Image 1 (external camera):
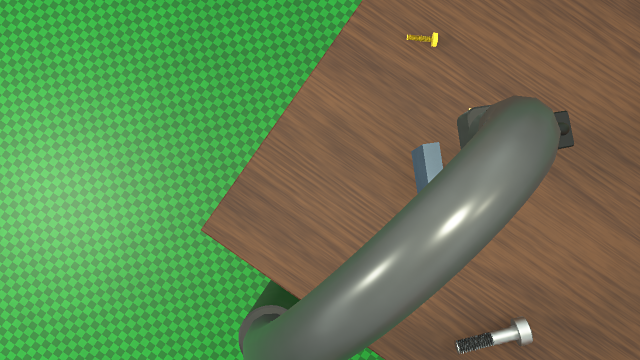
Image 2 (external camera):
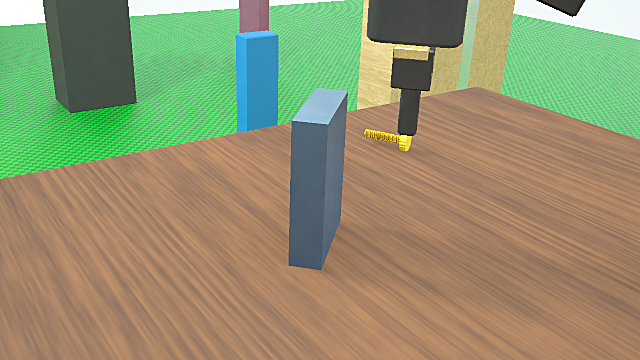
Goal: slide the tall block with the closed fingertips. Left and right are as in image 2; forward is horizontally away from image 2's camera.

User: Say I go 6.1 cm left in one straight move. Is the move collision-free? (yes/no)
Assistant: no
